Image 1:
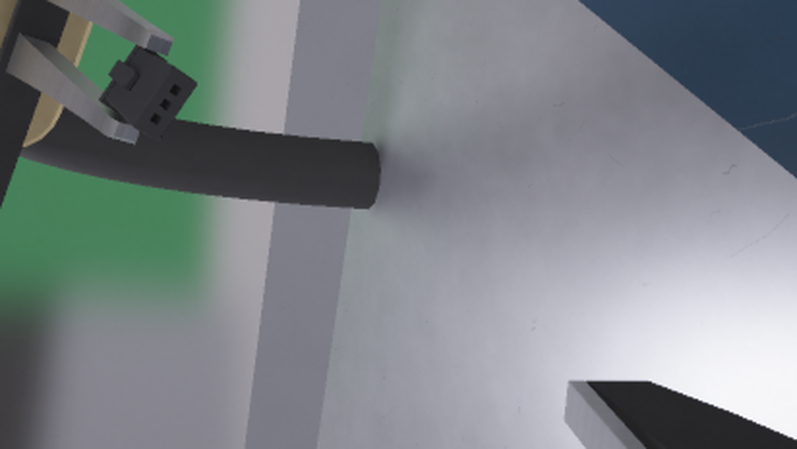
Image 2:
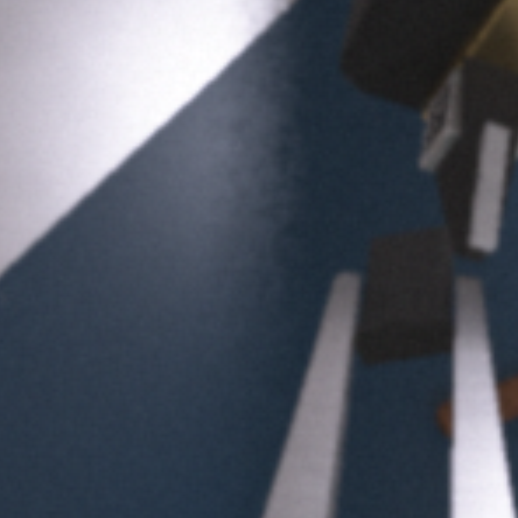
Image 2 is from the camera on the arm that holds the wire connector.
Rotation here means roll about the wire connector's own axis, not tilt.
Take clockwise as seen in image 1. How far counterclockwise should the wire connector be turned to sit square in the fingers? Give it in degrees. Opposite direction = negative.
15
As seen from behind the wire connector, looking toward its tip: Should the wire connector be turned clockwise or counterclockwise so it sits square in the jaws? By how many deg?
Clockwise, 15°
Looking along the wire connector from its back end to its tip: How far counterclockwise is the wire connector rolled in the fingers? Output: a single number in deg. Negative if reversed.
15
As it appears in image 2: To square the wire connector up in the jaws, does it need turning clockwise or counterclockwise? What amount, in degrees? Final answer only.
Clockwise, 15°
